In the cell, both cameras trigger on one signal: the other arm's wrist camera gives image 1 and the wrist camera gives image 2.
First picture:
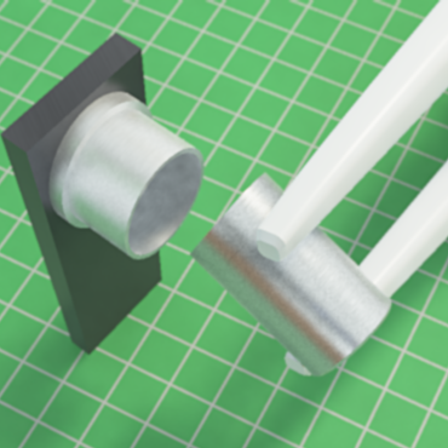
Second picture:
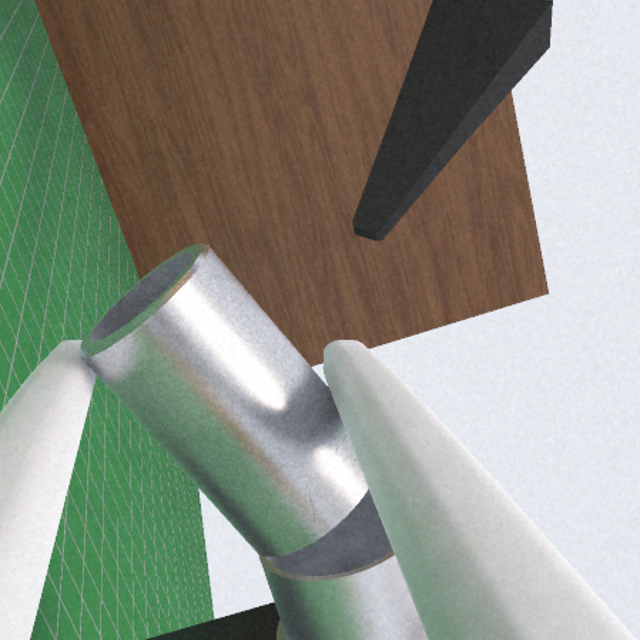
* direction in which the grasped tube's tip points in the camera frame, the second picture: [0.64, 0.75, 0.18]
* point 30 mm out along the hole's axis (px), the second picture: (290, 380)

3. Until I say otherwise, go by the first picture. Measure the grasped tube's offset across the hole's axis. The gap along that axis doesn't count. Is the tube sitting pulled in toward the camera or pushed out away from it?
Pushed out away from the camera, 6.3 mm.

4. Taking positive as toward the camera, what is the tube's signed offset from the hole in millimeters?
-6.3 mm
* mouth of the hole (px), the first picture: (165, 205)
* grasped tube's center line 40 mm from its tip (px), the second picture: (161, 320)

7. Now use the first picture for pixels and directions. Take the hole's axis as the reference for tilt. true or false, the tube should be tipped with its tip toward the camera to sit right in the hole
false

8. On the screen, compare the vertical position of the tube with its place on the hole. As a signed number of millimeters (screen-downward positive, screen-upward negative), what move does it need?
+6.5 mm
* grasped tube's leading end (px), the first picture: (226, 214)
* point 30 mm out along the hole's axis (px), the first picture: (261, 271)
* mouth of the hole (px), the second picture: (338, 529)
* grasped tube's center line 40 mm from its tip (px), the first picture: (338, 325)

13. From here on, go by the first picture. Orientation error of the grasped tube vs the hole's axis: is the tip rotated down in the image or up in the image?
up

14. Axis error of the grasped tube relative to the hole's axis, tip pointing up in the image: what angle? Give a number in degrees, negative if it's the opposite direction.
10
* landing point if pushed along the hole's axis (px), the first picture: (188, 188)
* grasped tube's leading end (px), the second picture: (313, 494)
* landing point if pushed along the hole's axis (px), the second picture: (334, 557)
